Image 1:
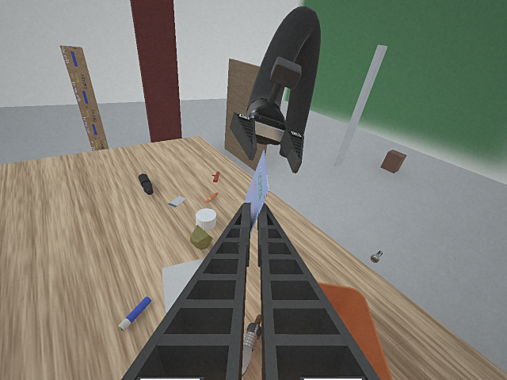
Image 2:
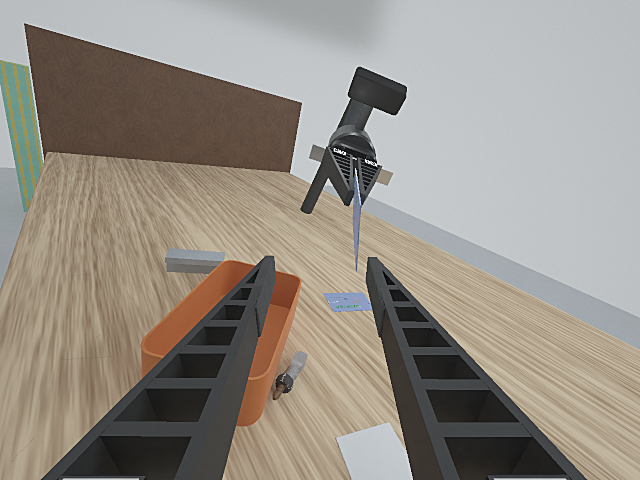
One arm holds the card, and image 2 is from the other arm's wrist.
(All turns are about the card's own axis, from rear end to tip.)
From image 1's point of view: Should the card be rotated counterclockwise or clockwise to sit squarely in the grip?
counterclockwise
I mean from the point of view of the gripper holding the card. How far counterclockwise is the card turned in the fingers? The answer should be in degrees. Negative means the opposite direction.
-19
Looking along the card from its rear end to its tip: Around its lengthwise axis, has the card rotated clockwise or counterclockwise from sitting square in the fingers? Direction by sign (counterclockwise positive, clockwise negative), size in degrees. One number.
-19
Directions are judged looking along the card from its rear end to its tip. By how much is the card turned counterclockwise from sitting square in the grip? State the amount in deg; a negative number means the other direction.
-19
